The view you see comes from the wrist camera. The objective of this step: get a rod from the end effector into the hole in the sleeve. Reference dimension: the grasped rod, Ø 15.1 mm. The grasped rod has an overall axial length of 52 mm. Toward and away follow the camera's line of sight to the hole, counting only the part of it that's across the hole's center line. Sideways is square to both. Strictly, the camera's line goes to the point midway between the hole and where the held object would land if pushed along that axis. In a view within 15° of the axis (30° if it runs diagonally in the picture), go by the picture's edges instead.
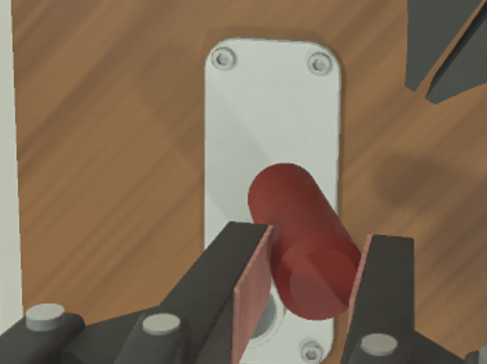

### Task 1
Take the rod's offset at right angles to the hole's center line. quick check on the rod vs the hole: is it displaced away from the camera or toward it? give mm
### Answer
toward the camera, 30.9 mm
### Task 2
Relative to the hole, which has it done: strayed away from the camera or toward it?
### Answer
toward
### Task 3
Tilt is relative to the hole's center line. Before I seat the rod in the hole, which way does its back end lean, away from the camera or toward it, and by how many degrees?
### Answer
Toward the camera, by 13 degrees.
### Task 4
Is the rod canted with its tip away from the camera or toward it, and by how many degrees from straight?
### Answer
Tip away from the camera, 13°
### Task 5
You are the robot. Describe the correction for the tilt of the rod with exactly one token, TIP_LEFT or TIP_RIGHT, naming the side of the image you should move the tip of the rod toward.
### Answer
TIP_RIGHT
